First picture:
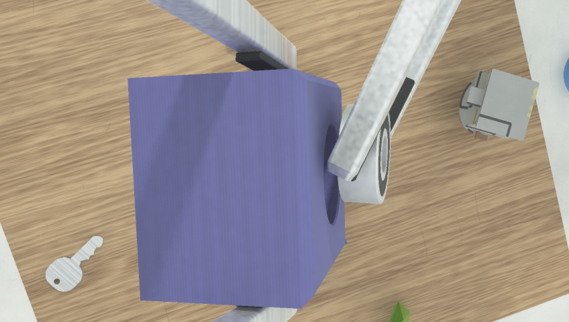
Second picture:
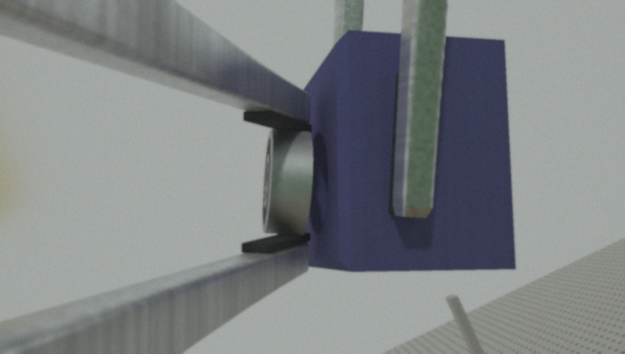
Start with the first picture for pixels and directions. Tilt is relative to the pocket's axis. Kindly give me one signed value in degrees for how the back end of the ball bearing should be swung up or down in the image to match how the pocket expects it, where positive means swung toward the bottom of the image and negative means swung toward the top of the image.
-4°
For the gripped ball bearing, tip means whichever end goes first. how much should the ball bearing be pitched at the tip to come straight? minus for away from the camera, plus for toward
+3°
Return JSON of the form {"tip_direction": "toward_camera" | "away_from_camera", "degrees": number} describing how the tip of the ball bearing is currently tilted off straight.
{"tip_direction": "away_from_camera", "degrees": 3}
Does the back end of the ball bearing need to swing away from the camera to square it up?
Yes
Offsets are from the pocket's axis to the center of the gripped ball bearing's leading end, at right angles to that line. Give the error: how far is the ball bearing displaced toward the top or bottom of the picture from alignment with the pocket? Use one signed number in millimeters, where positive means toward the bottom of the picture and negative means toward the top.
-5 mm
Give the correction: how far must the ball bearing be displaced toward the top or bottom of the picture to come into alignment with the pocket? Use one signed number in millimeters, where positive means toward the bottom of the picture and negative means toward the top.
+5 mm
